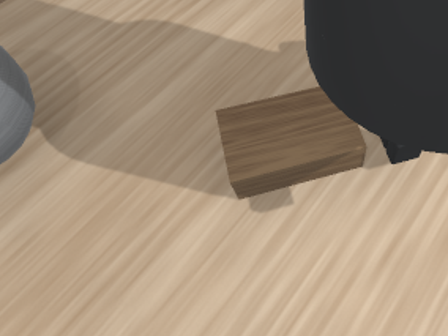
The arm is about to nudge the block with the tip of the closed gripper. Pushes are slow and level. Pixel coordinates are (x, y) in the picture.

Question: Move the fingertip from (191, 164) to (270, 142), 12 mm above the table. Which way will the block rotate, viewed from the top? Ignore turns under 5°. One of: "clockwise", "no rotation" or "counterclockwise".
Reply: no rotation
